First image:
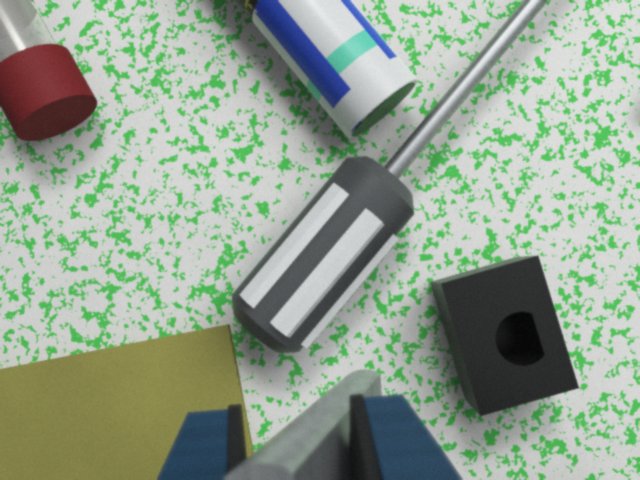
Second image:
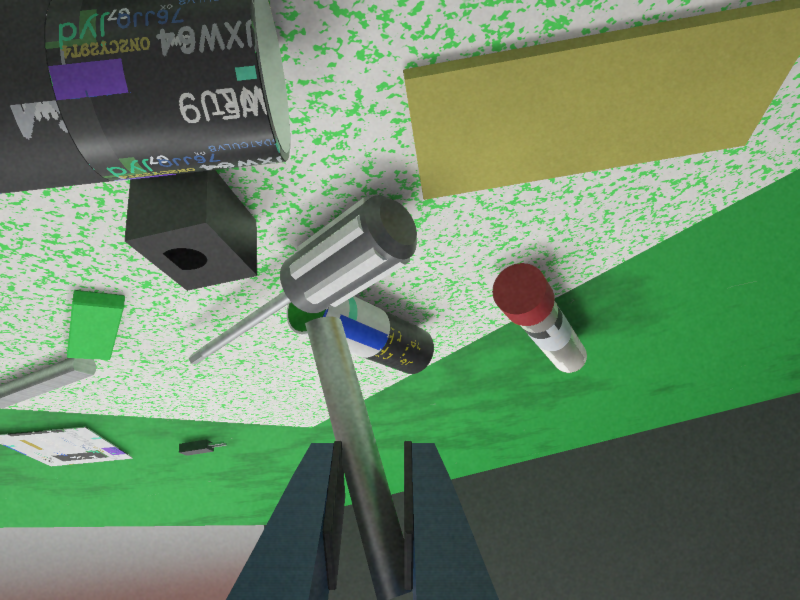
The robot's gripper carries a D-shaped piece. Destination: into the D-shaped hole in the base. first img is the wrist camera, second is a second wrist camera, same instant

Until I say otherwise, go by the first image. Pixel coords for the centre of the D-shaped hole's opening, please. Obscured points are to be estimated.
[522, 338]
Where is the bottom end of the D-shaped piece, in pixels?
[365, 399]
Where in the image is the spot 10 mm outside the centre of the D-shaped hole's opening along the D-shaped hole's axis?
[535, 343]
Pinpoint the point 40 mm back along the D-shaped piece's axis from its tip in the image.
[316, 458]
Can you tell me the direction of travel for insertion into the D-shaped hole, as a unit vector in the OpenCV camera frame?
[0.03, 0.04, 1.00]
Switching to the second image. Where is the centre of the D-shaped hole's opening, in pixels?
[184, 259]
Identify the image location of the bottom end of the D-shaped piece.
[319, 327]
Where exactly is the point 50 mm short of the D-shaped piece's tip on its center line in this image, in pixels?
[376, 537]
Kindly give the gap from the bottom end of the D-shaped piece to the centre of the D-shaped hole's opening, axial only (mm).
27 mm
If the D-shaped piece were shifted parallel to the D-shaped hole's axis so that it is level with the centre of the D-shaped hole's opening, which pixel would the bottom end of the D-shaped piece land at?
[314, 234]
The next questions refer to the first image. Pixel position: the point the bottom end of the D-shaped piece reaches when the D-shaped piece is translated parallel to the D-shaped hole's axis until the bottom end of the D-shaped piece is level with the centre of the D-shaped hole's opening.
[361, 376]
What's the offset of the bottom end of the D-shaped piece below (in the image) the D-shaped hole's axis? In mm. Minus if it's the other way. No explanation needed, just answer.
8
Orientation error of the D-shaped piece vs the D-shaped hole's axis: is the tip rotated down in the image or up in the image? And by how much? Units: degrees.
0°
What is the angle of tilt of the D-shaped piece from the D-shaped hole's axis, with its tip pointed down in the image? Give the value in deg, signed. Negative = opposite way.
0
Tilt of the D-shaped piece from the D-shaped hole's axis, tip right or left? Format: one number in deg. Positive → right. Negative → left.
10
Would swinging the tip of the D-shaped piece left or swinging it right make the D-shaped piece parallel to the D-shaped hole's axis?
left
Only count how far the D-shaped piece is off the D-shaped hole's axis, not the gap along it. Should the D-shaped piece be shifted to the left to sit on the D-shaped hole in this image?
No
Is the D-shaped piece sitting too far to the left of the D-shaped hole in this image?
Yes
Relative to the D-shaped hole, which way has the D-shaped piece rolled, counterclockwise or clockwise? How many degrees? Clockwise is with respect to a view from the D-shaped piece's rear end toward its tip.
clockwise, 12°
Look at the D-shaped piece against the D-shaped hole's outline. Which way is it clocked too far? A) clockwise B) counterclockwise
A
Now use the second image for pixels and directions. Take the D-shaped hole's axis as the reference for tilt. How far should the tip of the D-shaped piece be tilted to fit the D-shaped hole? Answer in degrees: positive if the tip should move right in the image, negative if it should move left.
+10°
